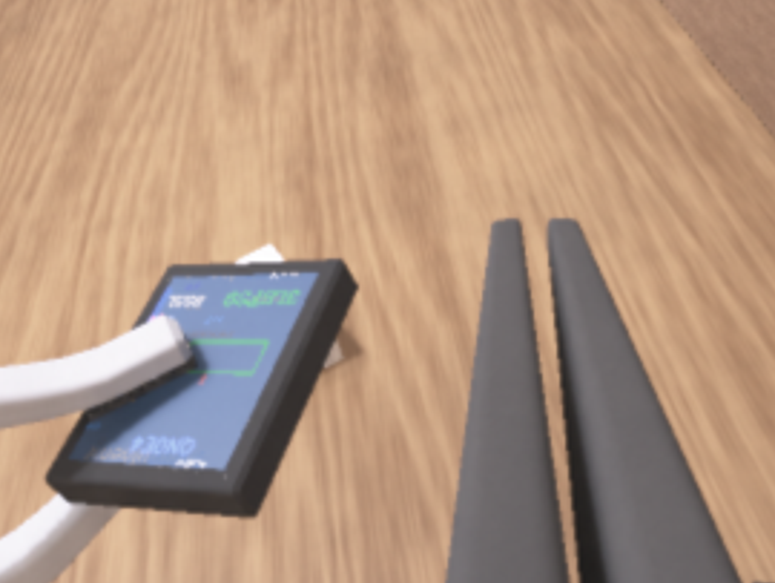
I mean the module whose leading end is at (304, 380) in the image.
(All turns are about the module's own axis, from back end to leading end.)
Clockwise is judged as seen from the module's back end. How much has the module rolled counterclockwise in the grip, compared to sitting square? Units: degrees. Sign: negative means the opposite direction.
-10
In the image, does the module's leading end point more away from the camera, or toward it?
Toward
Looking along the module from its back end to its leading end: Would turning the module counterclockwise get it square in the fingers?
Yes
